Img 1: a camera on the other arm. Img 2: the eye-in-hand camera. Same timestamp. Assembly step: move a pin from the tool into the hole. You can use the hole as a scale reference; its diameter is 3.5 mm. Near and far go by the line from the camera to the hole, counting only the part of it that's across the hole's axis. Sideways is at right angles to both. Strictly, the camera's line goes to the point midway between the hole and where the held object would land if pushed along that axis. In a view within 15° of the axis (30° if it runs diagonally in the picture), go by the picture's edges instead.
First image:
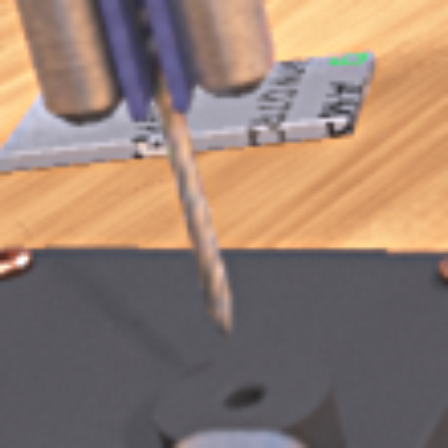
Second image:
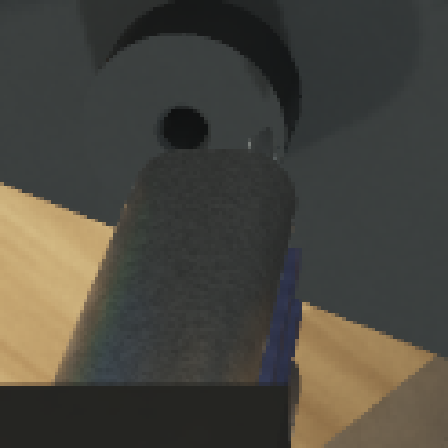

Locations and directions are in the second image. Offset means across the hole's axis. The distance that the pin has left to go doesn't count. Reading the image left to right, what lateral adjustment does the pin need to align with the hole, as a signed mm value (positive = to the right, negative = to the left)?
-5.7 mm
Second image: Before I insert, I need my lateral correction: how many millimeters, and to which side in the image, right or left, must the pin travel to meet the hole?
5.7 mm, left
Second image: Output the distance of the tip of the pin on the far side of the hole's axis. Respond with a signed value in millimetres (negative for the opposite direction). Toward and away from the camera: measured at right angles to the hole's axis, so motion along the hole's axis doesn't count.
-3.8
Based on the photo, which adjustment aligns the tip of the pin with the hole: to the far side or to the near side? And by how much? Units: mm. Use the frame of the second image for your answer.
far side, 3.8 mm
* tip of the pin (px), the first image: (228, 340)
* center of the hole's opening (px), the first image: (242, 395)
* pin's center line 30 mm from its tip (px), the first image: (148, 25)
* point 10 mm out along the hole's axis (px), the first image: (217, 296)
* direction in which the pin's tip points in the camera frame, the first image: [0.16, 0.90, 0.41]
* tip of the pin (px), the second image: (267, 129)
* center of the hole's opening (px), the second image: (183, 130)
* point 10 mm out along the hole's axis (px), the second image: (153, 189)
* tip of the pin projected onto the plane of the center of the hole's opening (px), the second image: (272, 119)
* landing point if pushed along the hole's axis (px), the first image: (233, 358)
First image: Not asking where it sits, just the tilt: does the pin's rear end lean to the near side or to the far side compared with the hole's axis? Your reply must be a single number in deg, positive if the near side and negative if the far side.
-3
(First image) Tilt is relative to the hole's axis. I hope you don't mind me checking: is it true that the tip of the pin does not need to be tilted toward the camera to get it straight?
Yes
